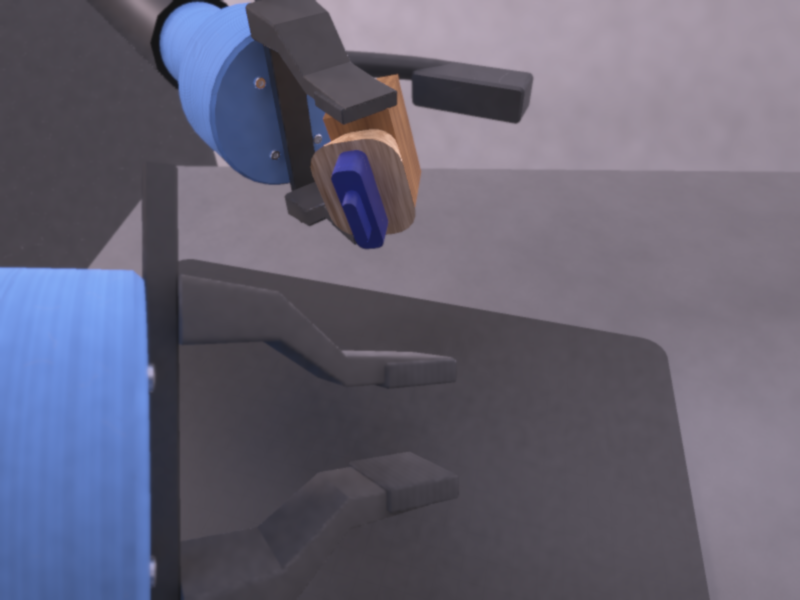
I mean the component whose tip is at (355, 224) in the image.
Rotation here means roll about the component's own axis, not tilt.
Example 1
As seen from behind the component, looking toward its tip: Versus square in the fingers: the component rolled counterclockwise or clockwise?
clockwise

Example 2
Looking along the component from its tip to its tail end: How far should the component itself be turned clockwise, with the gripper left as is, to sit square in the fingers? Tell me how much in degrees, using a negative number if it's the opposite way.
13

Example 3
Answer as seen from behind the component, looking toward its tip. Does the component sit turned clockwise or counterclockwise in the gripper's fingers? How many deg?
clockwise, 13 degrees

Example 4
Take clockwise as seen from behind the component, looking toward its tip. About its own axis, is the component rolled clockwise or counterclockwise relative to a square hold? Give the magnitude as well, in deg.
clockwise, 13 degrees
